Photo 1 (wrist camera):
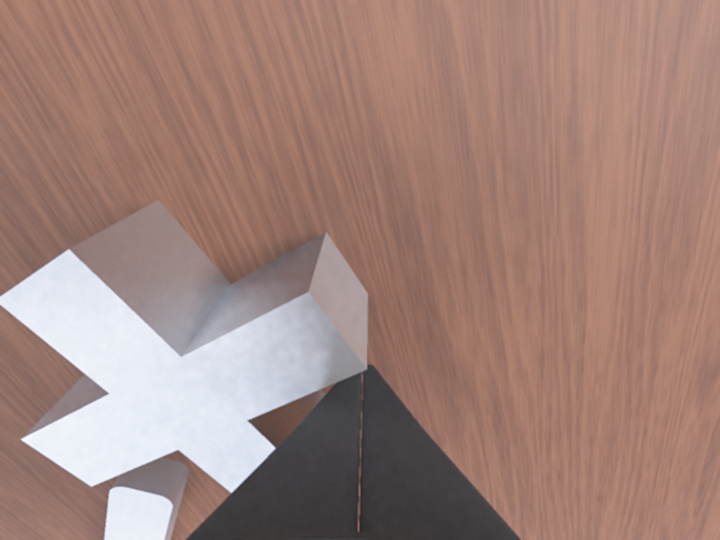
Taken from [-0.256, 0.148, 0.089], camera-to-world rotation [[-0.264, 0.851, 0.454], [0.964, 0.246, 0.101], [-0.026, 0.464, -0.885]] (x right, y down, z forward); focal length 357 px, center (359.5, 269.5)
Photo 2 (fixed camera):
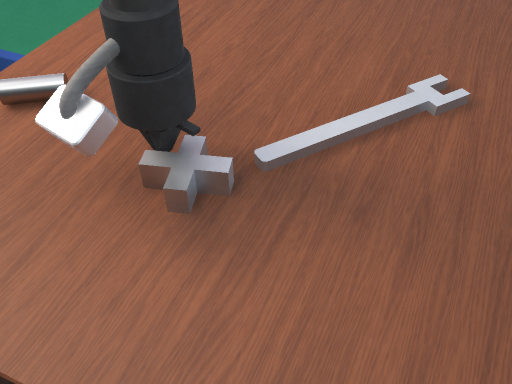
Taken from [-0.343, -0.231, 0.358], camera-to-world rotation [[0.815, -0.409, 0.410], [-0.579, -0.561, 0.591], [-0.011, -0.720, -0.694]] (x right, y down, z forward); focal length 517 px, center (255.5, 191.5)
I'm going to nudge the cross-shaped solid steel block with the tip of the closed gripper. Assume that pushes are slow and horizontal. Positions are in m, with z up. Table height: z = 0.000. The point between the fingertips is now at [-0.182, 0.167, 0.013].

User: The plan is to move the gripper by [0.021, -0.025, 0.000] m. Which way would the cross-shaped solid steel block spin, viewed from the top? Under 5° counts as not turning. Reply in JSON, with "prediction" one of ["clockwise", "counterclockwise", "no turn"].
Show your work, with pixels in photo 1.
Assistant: The push goes from [362, 383] to [266, 413].
In photo 1, it goes mostly left.
The center of mass is at [206, 361]. Projected to the push's height, it's at [209, 355].
The push's line passes below the center of mass.
Pushing left, below the center of mass, turns it clockwise.
Answer: {"prediction": "clockwise"}

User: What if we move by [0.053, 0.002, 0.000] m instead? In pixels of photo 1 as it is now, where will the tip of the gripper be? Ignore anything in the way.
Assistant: [328, 489]

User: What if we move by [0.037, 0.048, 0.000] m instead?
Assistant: [466, 488]

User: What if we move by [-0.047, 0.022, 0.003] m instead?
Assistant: [508, 268]

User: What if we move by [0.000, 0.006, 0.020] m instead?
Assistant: [384, 448]
